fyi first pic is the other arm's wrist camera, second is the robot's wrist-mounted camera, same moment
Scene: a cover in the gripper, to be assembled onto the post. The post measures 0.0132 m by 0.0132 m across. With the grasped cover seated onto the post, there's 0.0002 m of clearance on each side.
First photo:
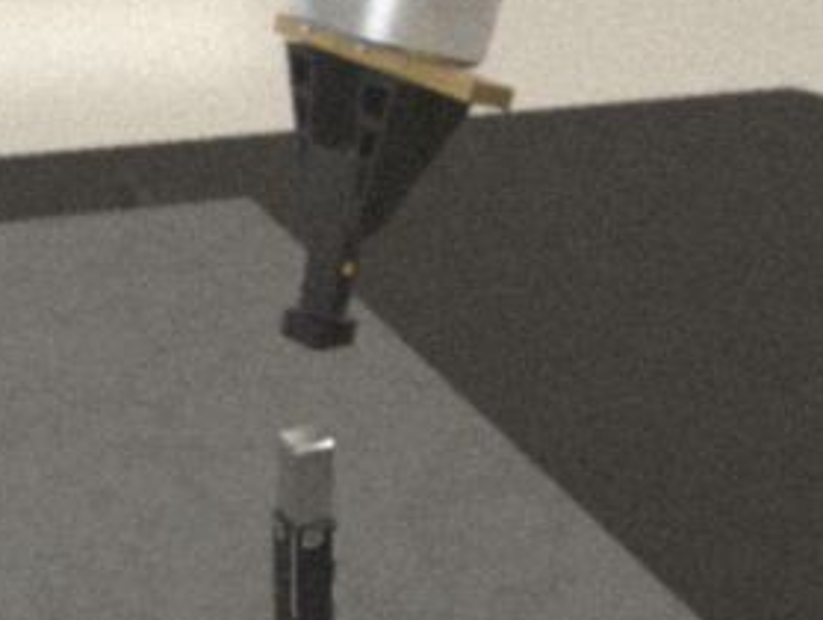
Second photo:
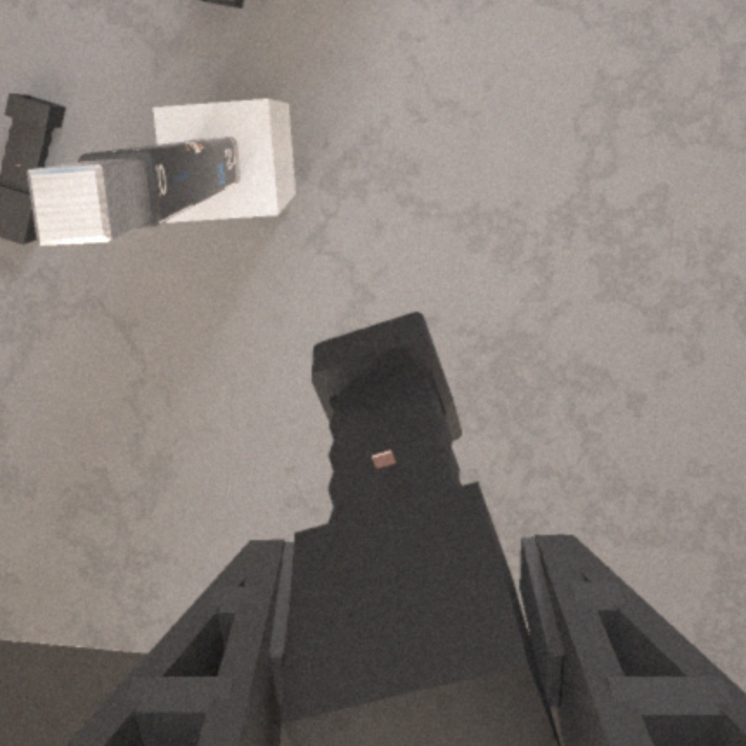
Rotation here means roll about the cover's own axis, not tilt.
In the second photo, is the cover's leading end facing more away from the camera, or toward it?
away
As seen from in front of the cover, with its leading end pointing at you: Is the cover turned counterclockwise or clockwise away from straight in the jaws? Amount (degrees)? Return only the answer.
clockwise, 15 deg
